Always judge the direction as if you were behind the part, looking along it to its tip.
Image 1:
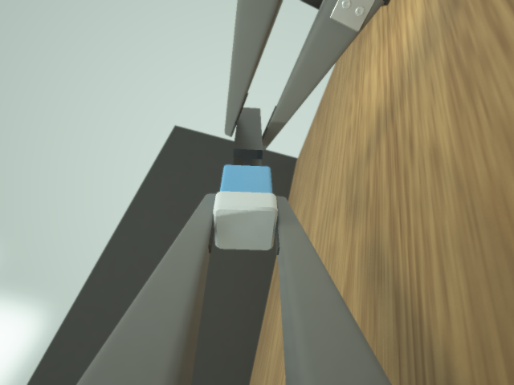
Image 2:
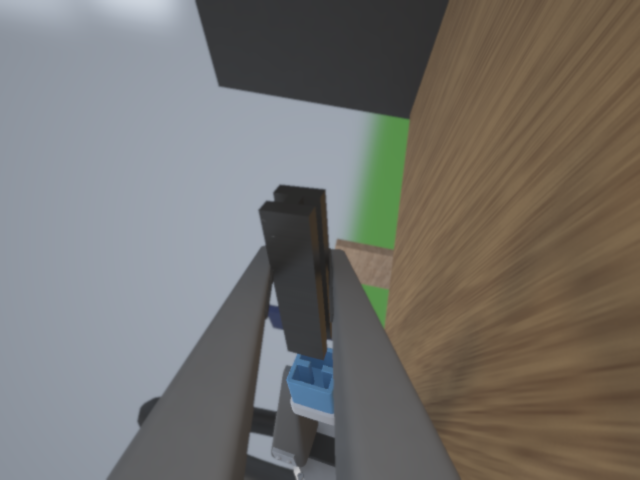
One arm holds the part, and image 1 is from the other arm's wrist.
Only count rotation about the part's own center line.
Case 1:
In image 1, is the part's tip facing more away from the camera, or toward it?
Toward
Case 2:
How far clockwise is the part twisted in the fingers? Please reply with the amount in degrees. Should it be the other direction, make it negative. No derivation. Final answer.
19
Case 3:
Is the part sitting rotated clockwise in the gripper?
Yes
